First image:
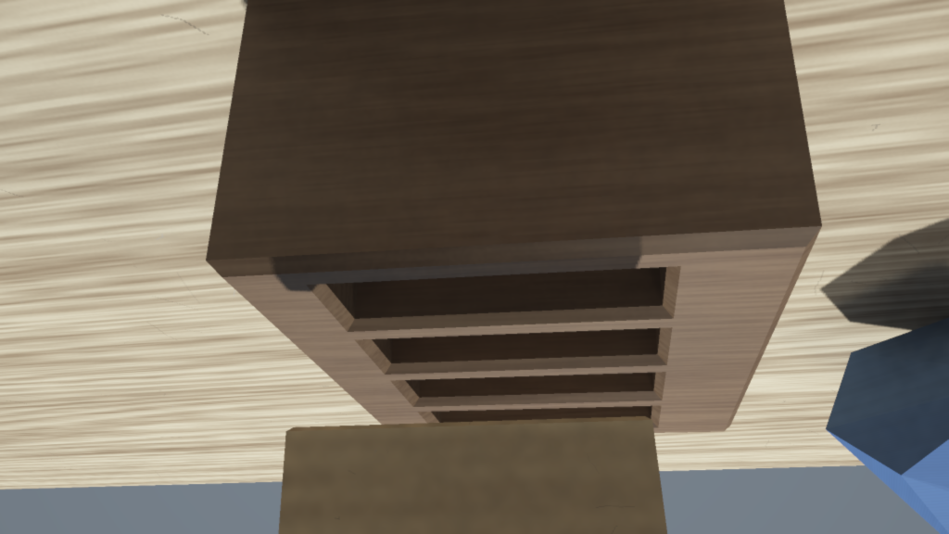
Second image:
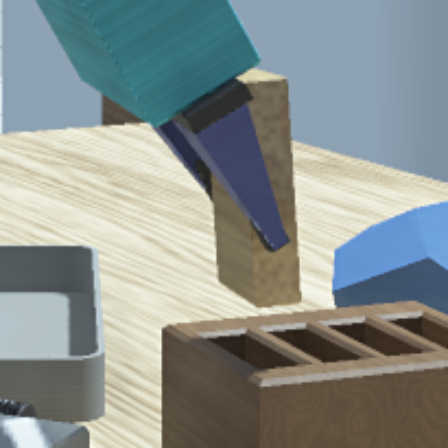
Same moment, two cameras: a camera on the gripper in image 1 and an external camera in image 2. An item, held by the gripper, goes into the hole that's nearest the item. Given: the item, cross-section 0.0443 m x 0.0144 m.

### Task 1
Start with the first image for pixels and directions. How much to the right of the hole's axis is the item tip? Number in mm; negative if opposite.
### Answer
-3.3
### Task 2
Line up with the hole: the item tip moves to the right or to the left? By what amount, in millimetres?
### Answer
Right, 3.3 mm
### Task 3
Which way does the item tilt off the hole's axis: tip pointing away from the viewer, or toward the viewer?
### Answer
Away
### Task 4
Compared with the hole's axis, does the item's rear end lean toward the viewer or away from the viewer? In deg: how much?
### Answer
Toward, 3°
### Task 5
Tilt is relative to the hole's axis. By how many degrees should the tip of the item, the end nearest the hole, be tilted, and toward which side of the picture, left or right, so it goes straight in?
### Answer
3° to the right
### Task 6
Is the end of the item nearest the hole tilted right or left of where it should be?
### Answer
left
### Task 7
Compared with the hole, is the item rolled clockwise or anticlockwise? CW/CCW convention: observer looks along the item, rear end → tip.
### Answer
Clockwise
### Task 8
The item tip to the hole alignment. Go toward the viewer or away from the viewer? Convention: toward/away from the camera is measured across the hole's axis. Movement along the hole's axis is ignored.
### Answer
Toward
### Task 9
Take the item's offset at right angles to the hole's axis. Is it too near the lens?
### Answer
No
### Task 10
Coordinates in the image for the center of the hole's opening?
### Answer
(496, 302)
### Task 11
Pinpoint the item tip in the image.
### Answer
(470, 436)
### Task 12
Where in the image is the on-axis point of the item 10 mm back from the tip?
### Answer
(472, 516)
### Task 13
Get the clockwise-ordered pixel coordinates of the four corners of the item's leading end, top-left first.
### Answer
(293, 427), (644, 416), (628, 445), (312, 455)
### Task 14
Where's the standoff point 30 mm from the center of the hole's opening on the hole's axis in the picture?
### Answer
(495, 530)
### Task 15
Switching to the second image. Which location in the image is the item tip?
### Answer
(258, 293)
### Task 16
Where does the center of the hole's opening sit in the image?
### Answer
(253, 348)
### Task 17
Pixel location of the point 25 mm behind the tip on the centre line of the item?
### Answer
(253, 214)
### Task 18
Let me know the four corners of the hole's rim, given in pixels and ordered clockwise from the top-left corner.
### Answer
(202, 333), (245, 329), (307, 363), (261, 368)
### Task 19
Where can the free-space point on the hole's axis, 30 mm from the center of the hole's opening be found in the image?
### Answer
(253, 255)
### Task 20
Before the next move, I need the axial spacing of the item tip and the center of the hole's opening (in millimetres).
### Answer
18.4 mm
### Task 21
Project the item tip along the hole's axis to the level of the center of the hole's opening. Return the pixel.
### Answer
(258, 350)
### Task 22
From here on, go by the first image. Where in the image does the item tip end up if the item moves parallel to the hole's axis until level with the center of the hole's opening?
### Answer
(472, 304)
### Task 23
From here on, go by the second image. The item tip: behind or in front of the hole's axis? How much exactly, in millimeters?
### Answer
In front, 3.0 mm
